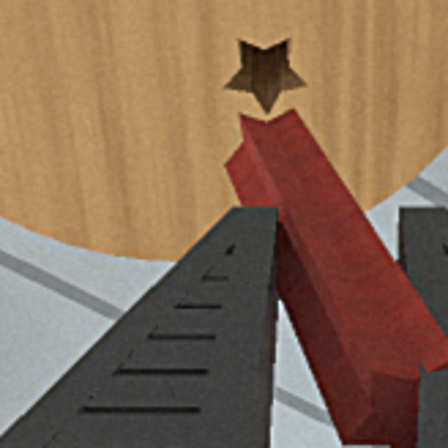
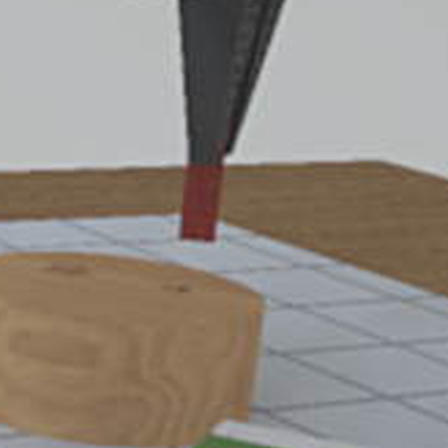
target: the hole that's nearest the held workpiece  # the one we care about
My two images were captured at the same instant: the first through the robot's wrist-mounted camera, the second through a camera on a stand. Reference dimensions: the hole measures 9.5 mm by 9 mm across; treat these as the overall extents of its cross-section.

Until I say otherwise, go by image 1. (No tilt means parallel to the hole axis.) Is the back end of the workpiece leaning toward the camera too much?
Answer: Yes

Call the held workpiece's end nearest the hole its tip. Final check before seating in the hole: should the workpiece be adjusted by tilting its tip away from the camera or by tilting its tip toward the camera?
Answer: It should be adjusted by tilting its tip 3.5° toward the camera.

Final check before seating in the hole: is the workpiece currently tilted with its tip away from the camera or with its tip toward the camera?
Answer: It is tilted with its tip 3.5° away from the camera.

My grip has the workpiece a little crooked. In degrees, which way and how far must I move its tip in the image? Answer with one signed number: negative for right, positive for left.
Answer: -10.1°

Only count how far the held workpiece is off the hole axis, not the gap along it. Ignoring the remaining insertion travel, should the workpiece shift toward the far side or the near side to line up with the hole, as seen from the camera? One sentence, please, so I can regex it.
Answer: It should shift toward the near side.
